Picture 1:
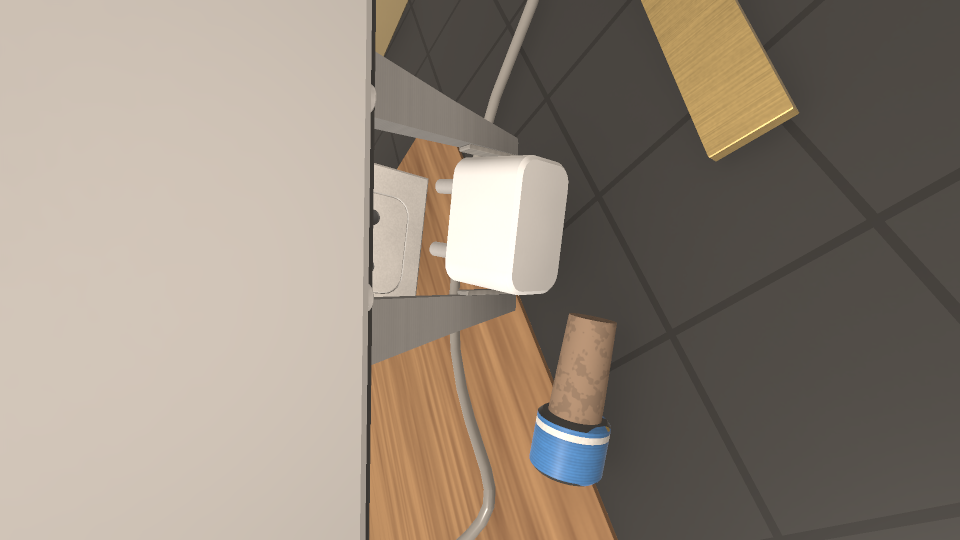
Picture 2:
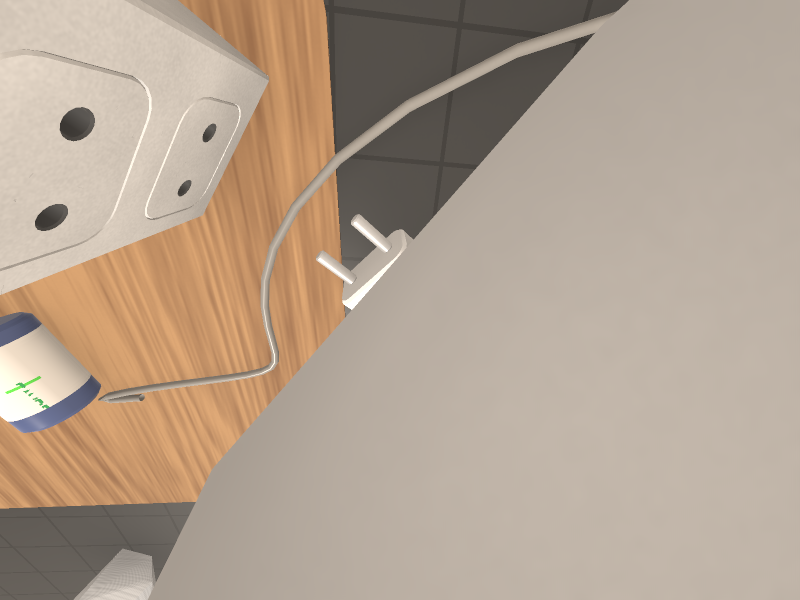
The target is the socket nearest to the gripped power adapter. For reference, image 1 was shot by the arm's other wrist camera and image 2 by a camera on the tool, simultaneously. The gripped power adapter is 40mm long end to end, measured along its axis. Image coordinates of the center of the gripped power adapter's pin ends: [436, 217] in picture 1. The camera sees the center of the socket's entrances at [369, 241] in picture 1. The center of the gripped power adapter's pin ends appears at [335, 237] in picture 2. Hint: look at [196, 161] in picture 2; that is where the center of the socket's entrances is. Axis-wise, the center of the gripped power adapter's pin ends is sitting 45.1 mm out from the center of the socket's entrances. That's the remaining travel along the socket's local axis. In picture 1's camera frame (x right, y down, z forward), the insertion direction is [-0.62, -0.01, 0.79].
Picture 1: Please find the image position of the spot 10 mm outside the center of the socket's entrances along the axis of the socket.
[381, 240]
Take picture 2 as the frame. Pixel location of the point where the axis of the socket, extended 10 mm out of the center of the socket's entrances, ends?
[229, 183]
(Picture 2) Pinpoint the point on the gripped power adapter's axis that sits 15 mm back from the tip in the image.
[368, 263]
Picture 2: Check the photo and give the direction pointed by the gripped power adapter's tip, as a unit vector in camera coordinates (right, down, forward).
[-0.68, -0.54, -0.49]
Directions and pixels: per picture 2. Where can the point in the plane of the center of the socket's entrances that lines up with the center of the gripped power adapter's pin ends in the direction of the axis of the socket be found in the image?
[205, 145]
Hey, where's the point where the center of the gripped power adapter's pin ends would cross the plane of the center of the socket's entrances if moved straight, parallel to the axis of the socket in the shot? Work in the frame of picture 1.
[373, 227]
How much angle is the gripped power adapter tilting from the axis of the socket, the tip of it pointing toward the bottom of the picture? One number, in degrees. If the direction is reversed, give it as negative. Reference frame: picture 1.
-9.1
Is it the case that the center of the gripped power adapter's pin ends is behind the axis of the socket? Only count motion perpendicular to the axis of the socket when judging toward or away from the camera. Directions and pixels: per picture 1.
yes
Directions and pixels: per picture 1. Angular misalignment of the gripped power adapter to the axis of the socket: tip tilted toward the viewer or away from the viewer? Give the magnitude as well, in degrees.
toward, 6.5°
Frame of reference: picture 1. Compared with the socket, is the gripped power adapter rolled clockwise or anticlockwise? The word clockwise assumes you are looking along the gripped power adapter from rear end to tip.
anticlockwise
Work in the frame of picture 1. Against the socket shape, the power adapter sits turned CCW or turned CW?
CCW
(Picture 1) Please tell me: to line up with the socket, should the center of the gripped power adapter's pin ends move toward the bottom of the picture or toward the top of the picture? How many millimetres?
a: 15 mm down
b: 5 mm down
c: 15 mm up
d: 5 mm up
b
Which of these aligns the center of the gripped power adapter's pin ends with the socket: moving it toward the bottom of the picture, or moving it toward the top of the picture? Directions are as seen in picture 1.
down
